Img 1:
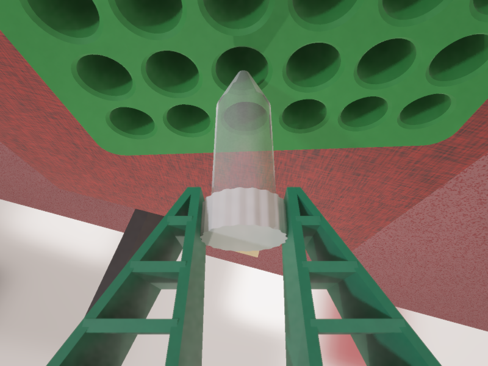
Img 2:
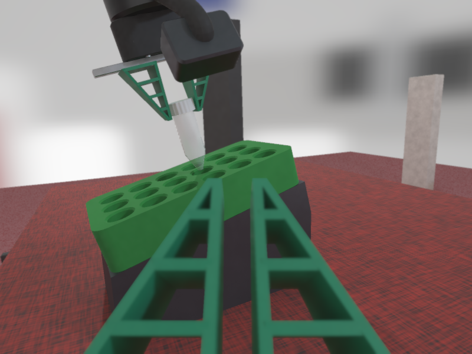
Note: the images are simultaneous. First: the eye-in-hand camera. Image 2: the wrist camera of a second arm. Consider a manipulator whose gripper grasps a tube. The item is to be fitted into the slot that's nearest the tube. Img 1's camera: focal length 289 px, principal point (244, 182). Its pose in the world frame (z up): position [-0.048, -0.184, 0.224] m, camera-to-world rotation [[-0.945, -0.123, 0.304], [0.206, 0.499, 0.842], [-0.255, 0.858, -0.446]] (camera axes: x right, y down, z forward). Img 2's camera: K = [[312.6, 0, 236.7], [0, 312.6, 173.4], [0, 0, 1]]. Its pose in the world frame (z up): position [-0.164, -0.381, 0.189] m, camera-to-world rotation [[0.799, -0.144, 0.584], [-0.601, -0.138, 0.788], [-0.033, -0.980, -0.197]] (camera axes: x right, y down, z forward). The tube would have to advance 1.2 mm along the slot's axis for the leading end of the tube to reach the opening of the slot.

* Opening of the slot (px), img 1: (242, 72)
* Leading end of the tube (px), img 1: (243, 75)
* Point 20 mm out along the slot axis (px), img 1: (241, 108)
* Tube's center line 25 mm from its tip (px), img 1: (243, 121)
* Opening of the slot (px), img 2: (201, 170)
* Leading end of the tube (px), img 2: (200, 169)
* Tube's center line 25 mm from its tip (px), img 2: (193, 146)
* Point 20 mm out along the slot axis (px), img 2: (195, 152)
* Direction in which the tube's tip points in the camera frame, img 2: [0.26, 0.91, 0.31]
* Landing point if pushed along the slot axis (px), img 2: (201, 170)
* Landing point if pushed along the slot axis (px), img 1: (243, 73)

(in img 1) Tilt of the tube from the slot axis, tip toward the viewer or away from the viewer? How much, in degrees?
0 deg

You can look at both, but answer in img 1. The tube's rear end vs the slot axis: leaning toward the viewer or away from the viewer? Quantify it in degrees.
0 deg

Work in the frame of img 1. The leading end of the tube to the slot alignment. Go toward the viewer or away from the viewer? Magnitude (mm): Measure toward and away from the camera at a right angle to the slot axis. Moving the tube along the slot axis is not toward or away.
0.3 mm toward

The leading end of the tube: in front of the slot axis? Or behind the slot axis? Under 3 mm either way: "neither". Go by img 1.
neither

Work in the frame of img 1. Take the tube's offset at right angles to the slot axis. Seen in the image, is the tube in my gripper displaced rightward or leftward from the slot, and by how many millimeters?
Rightward, 0.6 mm
